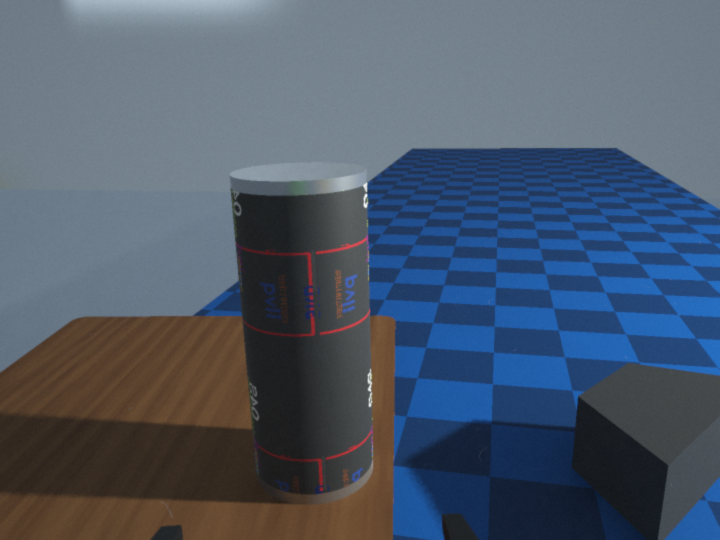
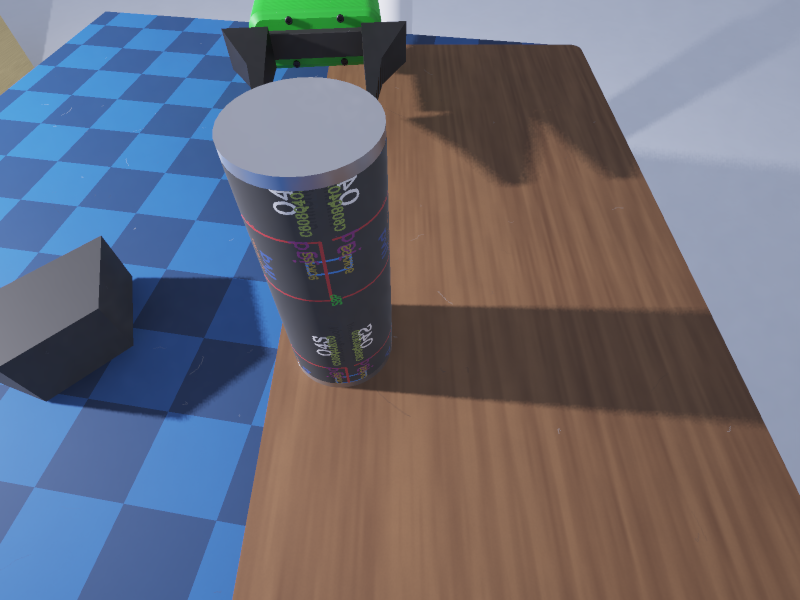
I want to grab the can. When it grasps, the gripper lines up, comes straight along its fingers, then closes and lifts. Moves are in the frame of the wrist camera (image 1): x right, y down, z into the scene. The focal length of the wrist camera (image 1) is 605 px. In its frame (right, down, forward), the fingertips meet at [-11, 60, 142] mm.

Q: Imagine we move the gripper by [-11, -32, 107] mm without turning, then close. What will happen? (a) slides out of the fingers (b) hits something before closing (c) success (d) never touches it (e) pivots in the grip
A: c

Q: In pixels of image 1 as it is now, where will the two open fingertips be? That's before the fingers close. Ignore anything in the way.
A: [232, 341] and [380, 336]
